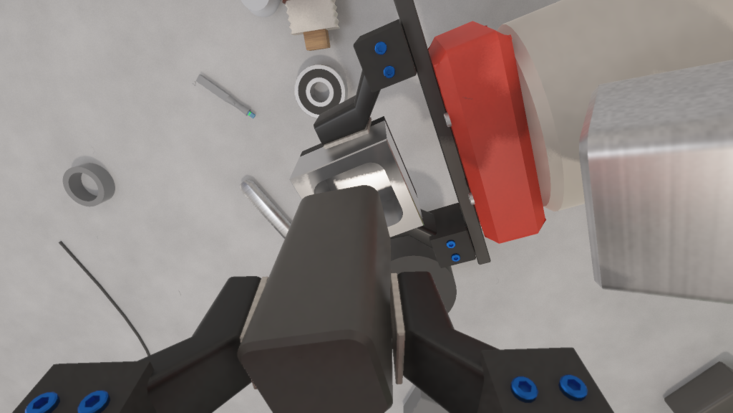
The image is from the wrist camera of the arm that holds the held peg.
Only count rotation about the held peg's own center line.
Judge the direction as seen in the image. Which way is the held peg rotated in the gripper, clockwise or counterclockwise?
Counterclockwise
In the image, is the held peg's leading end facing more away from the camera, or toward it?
Away
